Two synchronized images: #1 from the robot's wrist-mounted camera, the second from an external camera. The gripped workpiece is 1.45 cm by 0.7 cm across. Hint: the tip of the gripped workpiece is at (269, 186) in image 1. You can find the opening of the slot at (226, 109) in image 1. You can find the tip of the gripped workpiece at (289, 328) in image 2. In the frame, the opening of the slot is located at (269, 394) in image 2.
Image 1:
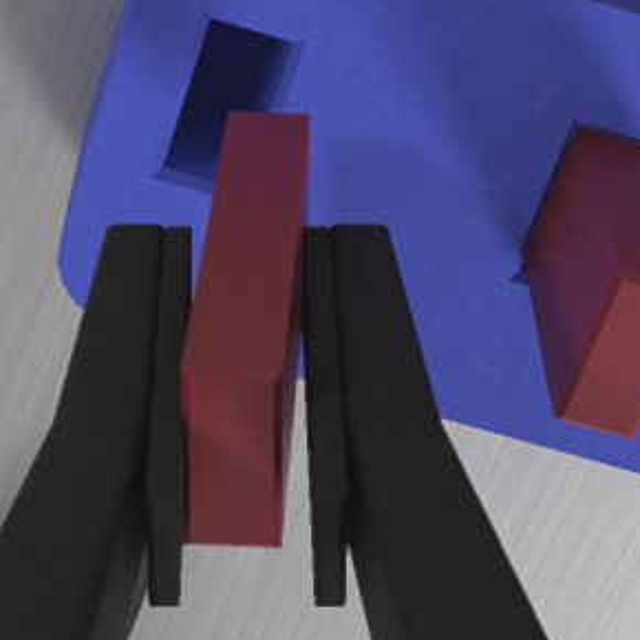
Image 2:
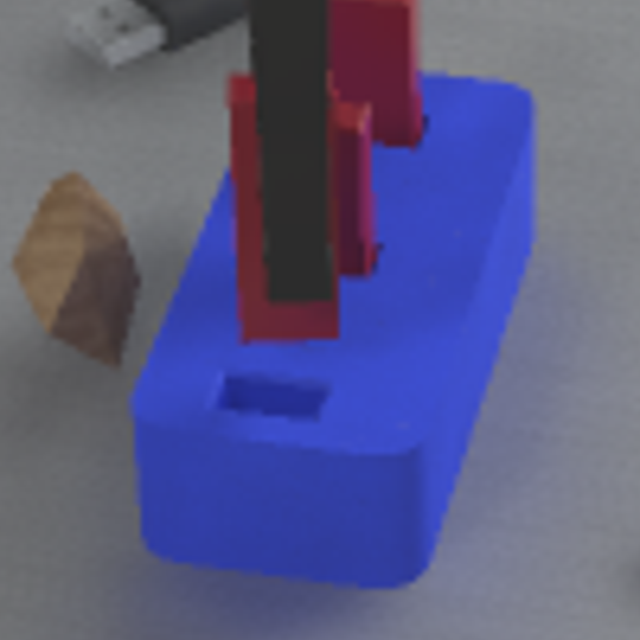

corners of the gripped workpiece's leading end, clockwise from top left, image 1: (235, 115), (303, 117), (302, 255), (236, 253)
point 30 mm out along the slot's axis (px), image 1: (214, 264)
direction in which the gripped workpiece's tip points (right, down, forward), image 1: [0.07, -0.44, 0.89]
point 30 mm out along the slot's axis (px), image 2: (261, 227)
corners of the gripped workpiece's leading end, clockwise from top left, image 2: (242, 318), (333, 313), (336, 339), (244, 344)
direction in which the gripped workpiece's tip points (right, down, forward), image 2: [-0.02, 0.69, 0.72]
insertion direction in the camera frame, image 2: [-0.01, 0.72, 0.69]
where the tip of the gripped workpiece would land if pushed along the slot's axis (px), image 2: (291, 375)
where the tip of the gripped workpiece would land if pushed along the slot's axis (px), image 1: (270, 144)

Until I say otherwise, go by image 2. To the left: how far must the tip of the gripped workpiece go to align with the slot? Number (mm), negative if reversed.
3.3

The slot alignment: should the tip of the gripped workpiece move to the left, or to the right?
left

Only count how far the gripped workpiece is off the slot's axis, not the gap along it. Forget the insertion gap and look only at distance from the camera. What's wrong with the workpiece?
Too far from the camera.

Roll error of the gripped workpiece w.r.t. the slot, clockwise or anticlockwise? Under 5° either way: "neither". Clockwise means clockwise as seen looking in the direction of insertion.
anticlockwise

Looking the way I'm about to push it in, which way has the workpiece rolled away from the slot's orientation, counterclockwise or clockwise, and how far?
Counterclockwise, 17°.
